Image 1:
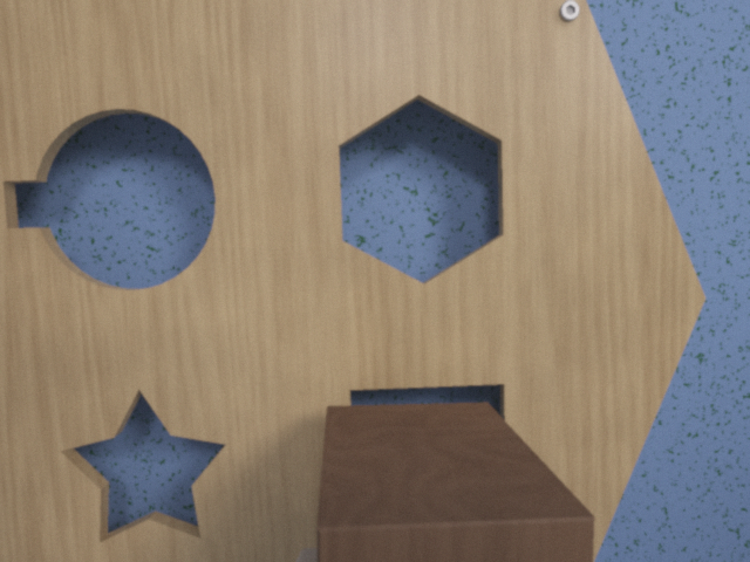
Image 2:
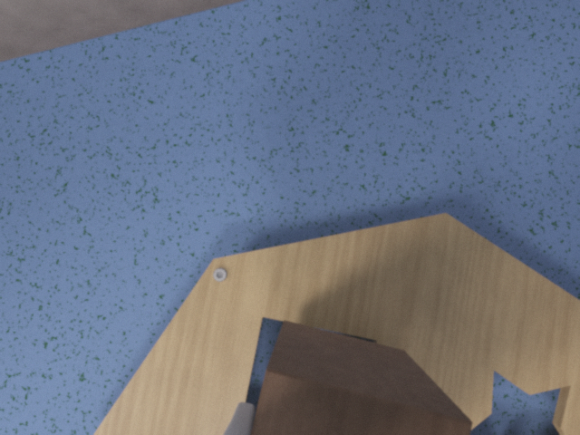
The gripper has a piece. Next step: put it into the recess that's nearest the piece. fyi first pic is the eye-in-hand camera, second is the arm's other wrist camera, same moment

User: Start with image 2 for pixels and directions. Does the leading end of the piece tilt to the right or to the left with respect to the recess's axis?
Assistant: Right

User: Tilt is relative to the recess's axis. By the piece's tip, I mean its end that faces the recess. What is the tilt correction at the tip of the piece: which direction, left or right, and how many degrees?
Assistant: Left, 2.9°

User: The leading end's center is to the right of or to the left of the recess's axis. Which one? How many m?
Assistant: 0.0083 m right

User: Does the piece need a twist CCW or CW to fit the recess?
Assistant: It needs a 2.0° twist CCW.

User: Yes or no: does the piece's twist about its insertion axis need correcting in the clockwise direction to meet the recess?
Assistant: No

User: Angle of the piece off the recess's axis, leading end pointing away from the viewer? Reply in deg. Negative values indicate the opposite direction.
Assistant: 1.0
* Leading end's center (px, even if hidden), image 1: [407, 481]
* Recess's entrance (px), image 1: [429, 462]
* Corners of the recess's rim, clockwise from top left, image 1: [349, 390], [504, 384], [506, 531], [355, 538]
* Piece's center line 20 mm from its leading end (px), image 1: [417, 515]
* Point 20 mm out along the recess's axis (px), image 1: [437, 491]
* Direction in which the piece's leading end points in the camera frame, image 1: [-0.07, -0.07, 0.99]
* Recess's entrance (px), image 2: [308, 387]
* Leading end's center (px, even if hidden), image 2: [329, 395]
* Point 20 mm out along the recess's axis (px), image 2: [311, 406]
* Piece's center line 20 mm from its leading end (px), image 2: [332, 416]
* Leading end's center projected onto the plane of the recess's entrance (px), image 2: [327, 387]
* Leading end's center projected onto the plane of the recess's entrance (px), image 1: [405, 468]
